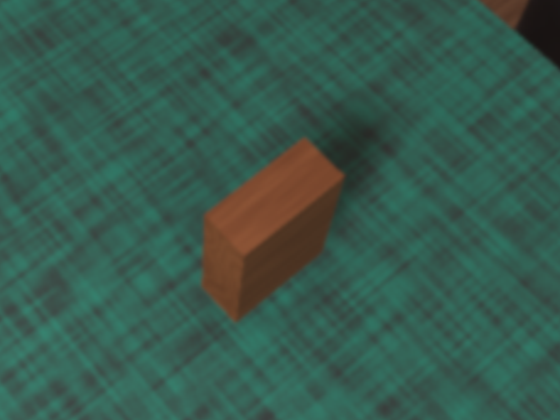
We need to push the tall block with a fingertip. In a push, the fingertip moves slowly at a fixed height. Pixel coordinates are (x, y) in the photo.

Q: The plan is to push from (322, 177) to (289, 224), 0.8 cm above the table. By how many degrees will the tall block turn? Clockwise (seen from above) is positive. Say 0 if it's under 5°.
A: 0
